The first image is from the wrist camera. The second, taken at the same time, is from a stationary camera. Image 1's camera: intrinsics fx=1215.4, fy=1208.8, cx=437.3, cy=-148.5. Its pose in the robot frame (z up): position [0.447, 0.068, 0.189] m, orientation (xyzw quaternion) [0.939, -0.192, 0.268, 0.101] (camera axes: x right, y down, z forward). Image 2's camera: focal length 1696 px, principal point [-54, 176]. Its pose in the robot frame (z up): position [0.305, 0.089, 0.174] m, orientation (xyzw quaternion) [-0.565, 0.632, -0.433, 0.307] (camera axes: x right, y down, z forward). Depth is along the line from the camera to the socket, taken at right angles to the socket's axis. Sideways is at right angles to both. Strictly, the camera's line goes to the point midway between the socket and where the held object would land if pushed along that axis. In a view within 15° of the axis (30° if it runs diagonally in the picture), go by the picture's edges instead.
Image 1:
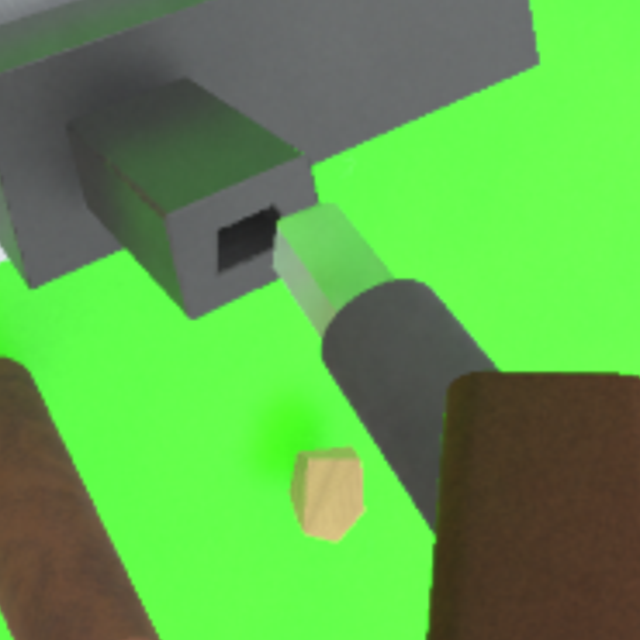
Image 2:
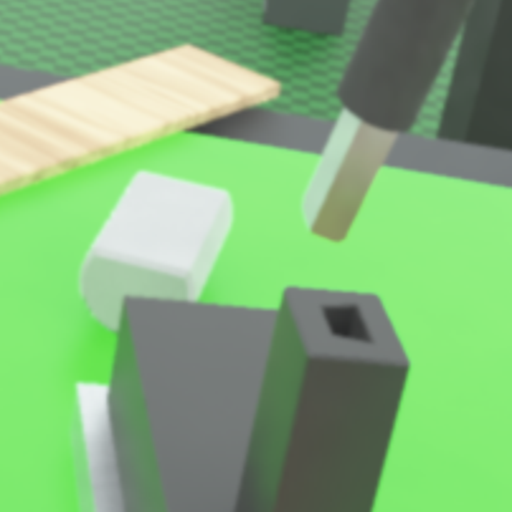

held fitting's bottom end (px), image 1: [304, 225]
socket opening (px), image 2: [346, 321]
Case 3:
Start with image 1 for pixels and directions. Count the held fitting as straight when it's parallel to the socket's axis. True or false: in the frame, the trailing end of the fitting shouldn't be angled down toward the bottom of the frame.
True
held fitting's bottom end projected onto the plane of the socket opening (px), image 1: [253, 186]
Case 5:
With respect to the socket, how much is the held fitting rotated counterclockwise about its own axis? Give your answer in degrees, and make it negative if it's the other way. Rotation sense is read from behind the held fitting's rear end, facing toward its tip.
0
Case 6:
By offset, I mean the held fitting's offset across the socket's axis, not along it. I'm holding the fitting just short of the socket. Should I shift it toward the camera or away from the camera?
I should shift it away from the camera.
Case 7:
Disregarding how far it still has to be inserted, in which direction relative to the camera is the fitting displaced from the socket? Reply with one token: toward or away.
toward
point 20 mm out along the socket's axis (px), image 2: [379, 181]
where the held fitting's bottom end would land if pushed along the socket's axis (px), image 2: [299, 312]
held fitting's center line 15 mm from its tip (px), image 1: [368, 311]
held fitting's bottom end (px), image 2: [319, 225]
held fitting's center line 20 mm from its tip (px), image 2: [383, 88]
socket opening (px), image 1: [251, 237]
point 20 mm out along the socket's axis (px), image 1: [337, 309]
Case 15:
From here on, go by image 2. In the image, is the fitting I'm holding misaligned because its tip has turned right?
No
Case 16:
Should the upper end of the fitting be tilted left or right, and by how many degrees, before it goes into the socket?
Left, 11 degrees
